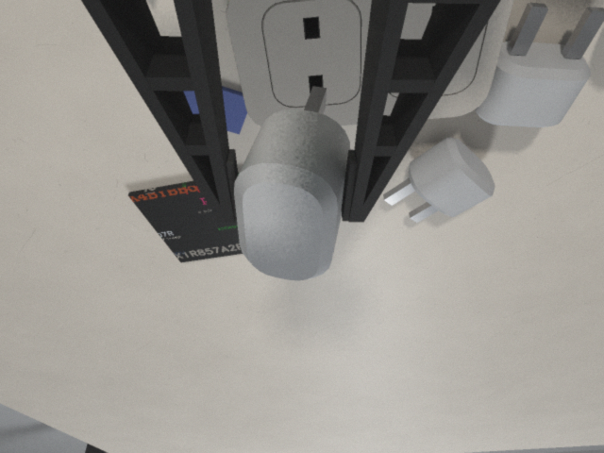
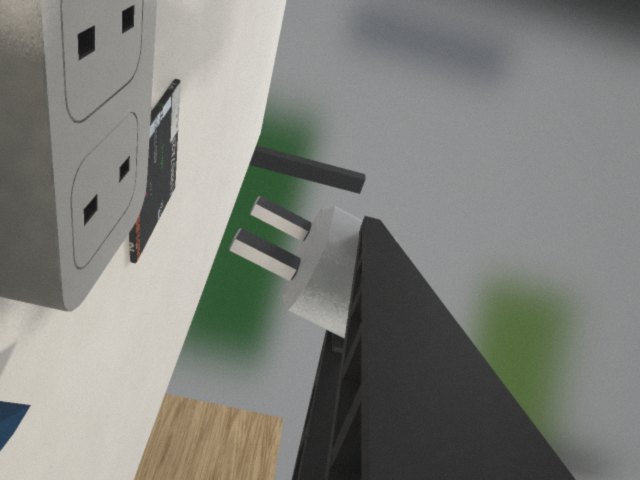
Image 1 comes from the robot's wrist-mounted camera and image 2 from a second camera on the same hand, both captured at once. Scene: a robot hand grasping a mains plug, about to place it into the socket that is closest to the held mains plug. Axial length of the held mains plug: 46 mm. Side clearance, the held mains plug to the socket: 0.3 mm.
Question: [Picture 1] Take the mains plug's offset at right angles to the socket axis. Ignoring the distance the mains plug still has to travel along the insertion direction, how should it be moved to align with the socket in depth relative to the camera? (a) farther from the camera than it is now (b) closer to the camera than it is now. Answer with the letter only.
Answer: b

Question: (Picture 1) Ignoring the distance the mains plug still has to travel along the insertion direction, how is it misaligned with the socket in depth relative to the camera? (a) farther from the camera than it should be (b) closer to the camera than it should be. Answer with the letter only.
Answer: a

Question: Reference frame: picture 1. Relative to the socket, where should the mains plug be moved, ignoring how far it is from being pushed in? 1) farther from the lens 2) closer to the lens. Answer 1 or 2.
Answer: 2

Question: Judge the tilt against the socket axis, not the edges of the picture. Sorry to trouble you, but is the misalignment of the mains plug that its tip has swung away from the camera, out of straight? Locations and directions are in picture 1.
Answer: Yes

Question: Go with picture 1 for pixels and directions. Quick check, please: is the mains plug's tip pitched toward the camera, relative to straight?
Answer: No

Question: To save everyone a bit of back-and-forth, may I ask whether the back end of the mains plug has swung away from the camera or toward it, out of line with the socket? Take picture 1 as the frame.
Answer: Toward

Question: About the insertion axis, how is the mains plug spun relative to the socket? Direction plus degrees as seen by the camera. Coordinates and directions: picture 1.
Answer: CW 6°

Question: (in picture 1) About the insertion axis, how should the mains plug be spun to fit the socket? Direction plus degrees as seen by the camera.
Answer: CCW 6°

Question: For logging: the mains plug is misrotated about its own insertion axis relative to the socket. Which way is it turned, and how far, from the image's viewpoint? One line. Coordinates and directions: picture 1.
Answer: clockwise 6 degrees

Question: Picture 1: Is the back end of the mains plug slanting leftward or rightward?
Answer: It slants leftward.
